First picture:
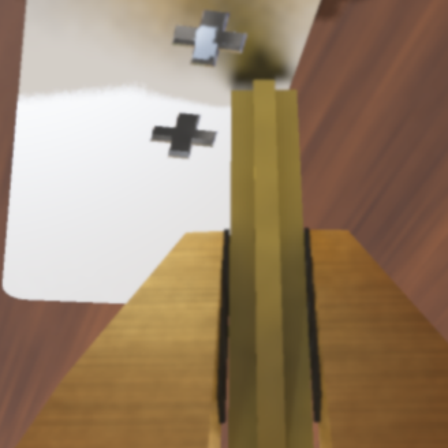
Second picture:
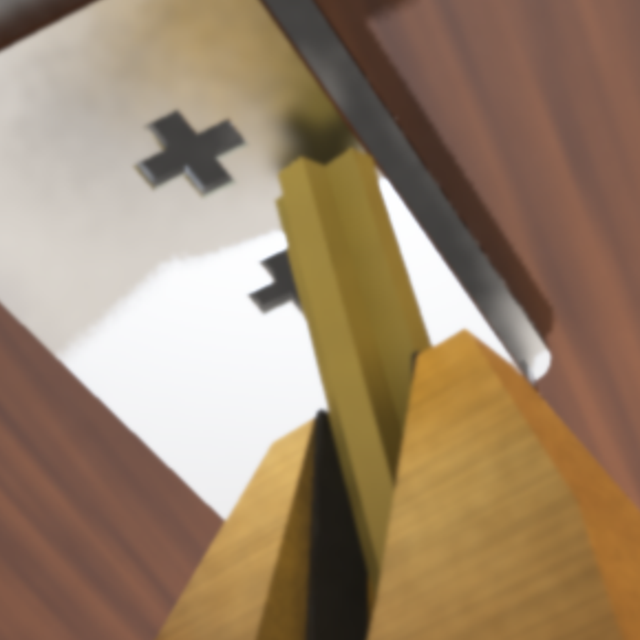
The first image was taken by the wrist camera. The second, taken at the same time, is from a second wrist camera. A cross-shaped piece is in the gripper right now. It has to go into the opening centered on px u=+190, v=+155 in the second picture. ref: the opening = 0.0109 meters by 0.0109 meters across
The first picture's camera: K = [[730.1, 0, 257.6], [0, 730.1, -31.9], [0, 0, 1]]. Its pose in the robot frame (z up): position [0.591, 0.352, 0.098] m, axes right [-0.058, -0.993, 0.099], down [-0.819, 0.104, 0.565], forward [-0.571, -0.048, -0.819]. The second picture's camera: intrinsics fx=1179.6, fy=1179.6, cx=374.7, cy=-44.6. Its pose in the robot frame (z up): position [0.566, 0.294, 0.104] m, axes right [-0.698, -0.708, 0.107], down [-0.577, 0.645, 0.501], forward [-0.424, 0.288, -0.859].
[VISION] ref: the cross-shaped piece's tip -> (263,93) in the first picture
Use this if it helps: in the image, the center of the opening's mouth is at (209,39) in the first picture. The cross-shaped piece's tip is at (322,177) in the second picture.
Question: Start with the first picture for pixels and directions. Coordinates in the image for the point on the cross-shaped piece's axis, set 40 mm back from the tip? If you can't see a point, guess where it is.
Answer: (269,368)
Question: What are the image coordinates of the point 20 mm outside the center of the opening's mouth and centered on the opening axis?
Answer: (215,134)
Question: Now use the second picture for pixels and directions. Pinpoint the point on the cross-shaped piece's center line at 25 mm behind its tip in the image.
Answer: (390,413)
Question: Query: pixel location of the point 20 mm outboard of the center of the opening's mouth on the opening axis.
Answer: (184,302)
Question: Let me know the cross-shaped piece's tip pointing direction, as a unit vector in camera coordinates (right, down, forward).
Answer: [-0.27, -0.73, 0.63]
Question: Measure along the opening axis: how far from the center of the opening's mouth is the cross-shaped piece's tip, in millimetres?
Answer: 2.1 mm
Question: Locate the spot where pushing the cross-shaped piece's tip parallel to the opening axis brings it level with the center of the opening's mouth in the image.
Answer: (321,164)
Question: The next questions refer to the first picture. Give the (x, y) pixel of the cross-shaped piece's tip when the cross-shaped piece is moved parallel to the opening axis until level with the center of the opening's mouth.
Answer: (262,84)
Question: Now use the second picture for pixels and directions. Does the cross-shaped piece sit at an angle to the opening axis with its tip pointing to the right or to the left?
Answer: Left
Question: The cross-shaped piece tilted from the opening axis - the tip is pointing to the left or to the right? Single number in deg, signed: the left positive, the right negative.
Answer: 10.4
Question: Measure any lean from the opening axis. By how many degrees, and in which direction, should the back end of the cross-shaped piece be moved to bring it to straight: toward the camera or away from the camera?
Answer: 18.5°, toward the camera
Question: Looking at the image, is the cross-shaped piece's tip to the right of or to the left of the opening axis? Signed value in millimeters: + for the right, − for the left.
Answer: 13.4
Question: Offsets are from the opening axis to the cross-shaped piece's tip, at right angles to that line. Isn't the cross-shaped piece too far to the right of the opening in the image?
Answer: Yes
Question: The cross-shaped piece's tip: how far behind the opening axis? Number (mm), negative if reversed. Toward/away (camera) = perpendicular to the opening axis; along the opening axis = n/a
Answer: 2.0
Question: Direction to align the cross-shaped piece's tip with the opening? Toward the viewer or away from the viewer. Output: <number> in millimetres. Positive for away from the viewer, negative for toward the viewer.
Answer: -2.0
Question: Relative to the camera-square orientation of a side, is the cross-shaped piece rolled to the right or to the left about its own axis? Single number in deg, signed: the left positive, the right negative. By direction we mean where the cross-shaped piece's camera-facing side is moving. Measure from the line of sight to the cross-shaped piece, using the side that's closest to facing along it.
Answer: 32.2
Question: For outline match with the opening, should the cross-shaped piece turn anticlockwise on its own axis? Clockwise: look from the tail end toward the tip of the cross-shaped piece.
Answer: No
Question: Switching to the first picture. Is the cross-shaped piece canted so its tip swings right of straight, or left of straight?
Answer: Right
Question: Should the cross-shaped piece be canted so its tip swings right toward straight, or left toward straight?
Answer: Left
